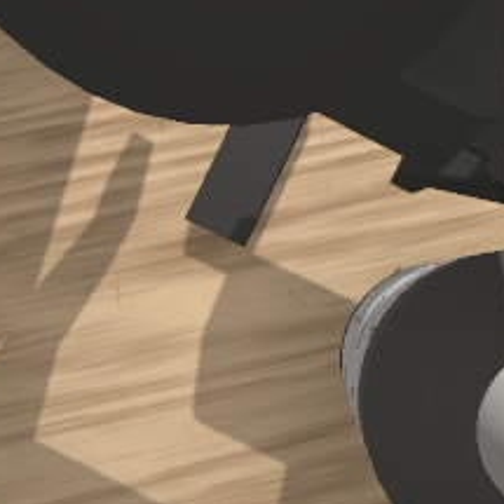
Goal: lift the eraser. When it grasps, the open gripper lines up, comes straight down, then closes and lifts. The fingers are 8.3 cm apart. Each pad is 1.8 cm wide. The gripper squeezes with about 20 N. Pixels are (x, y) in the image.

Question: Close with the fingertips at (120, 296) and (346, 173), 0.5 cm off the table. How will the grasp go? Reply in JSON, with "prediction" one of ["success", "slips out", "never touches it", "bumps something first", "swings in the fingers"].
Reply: {"prediction": "slips out"}
